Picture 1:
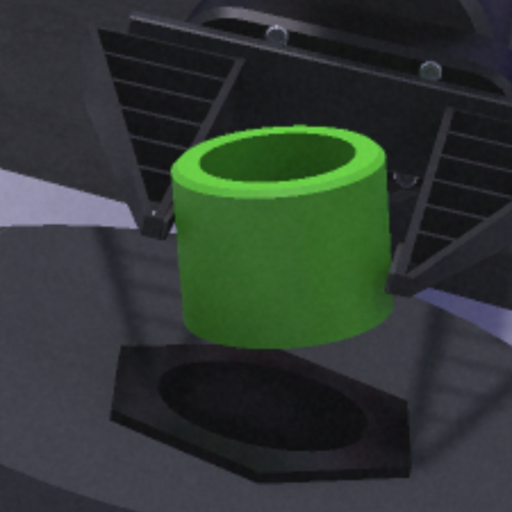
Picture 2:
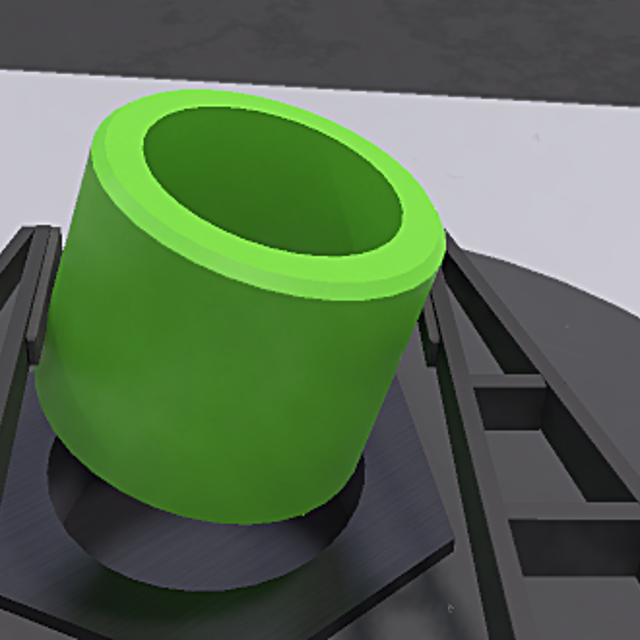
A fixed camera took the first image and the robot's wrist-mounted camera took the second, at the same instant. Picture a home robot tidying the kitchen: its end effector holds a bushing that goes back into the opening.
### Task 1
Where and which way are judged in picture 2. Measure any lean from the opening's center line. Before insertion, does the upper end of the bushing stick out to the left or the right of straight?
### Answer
right
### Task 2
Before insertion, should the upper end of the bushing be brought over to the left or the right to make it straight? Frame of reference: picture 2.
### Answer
left
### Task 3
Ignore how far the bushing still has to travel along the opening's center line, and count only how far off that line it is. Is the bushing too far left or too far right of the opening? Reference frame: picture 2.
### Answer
left
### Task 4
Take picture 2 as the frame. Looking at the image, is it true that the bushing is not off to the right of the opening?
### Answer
Yes
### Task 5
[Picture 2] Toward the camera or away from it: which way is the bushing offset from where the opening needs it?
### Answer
Toward
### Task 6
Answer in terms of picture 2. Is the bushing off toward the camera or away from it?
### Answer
toward
